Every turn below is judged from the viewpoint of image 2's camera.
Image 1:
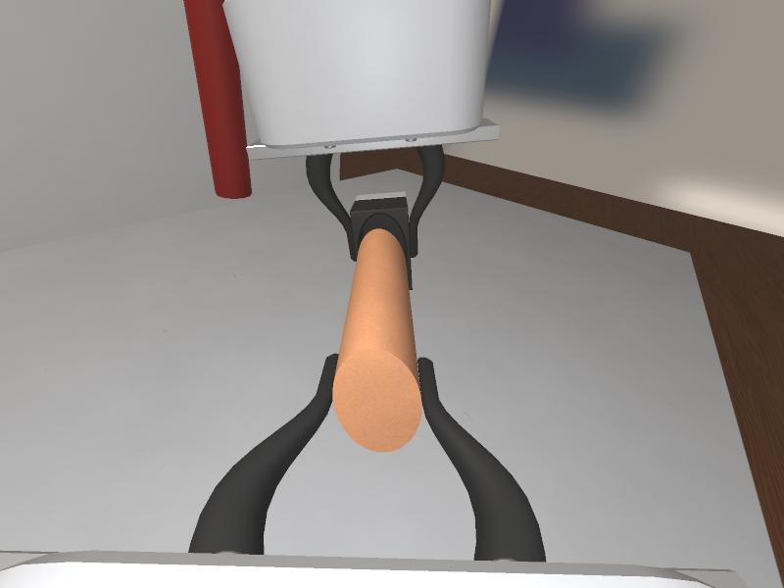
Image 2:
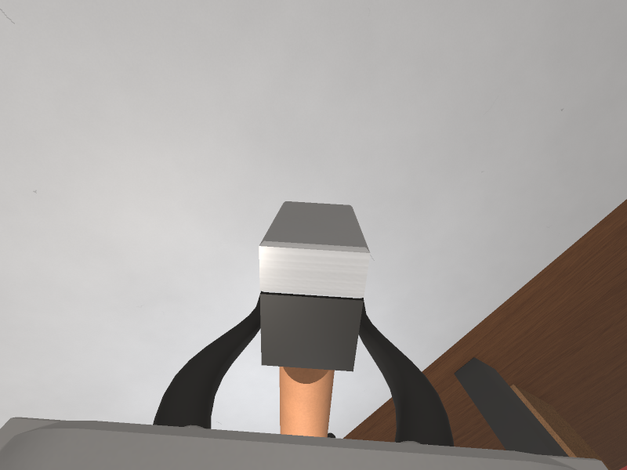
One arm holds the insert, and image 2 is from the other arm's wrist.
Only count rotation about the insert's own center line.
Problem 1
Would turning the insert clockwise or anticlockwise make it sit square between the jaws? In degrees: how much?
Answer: Anticlockwise, 9°
